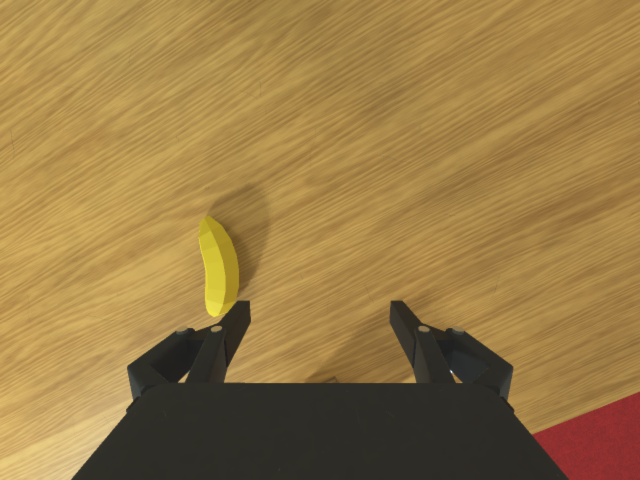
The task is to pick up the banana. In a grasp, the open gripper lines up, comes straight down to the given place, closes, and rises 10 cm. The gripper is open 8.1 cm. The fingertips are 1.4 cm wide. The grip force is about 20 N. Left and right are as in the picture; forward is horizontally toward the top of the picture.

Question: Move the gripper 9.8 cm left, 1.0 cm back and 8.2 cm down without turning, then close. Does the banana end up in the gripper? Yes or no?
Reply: No

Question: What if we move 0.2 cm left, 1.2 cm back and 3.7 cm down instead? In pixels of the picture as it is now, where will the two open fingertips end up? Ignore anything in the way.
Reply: (261, 301) and (372, 301)

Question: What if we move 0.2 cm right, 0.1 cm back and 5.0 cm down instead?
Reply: (270, 281) and (375, 281)
